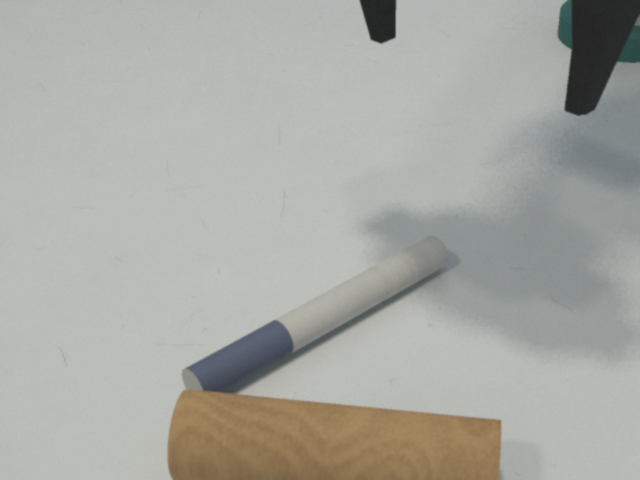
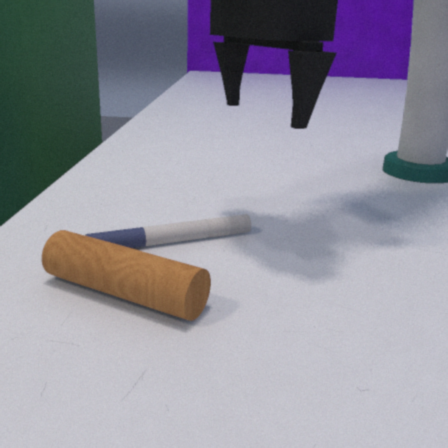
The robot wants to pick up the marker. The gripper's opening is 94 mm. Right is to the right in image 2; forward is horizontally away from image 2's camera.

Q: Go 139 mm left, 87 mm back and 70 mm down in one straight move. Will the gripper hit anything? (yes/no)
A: no
